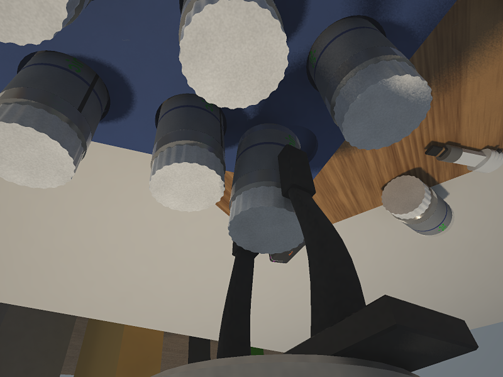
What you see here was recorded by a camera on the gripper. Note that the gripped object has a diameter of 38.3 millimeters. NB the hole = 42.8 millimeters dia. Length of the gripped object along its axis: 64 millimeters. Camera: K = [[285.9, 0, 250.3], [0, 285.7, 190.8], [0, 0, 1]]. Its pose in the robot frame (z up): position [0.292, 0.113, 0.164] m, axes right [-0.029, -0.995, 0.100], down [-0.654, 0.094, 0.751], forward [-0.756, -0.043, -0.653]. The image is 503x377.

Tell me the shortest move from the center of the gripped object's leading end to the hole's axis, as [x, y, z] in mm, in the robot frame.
[-15.4, -15.1, 0.0]
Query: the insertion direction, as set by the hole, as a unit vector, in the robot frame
[0.00, 0.00, -1.00]
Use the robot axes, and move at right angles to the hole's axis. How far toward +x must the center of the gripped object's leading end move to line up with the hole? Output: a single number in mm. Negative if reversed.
-15.4
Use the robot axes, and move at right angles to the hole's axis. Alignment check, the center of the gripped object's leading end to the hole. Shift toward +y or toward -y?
-y
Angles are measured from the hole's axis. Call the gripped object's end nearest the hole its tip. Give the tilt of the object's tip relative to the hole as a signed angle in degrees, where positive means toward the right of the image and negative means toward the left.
+8°
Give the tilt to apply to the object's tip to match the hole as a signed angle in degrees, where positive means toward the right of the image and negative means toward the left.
-8°
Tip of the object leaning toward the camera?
No
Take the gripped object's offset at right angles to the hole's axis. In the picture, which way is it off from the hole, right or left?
left
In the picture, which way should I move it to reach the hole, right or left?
right
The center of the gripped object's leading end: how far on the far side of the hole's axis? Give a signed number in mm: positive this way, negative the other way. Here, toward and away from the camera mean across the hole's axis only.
-18.4
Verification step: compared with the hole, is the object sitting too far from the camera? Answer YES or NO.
NO
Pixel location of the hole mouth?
[287, 150]
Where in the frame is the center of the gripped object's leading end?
[269, 148]
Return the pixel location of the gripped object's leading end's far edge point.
[274, 169]
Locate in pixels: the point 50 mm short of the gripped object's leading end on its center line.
[267, 209]
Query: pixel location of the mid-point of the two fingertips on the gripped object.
[267, 187]
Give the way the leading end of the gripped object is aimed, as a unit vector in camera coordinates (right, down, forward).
[0.06, -0.71, 0.70]
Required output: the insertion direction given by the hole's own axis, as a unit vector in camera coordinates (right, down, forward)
[-0.10, -0.75, 0.65]
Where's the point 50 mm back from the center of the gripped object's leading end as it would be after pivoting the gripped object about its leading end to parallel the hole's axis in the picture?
[282, 213]
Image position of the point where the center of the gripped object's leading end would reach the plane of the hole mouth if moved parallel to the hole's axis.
[266, 134]
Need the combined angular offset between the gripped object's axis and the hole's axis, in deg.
10°
